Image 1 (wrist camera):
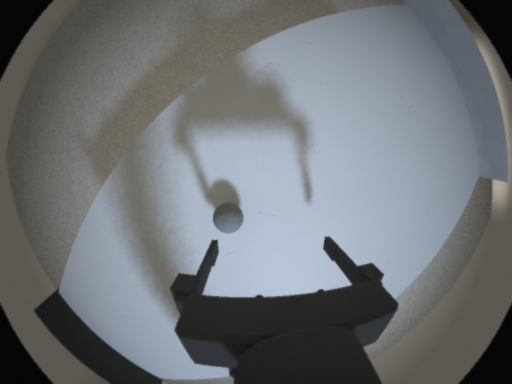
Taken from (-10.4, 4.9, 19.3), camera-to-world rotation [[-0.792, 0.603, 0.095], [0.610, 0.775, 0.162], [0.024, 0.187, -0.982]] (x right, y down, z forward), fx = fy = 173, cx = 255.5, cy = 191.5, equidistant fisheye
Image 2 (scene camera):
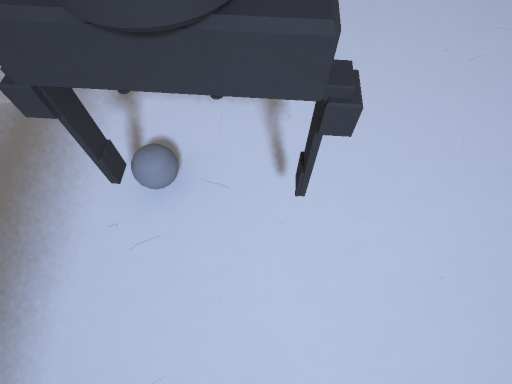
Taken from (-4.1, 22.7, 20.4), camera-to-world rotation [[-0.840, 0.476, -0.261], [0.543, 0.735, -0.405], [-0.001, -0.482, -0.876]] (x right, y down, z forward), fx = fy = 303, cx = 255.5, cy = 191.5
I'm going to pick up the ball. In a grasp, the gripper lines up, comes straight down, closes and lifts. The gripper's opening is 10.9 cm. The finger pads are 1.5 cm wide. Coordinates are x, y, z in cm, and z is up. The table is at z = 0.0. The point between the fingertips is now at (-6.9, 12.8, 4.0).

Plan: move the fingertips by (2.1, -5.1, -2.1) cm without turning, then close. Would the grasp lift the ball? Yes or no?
Yes

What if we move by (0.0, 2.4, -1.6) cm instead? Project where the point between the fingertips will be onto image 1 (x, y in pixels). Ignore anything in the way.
(283, 253)

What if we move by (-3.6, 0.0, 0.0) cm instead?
(302, 224)
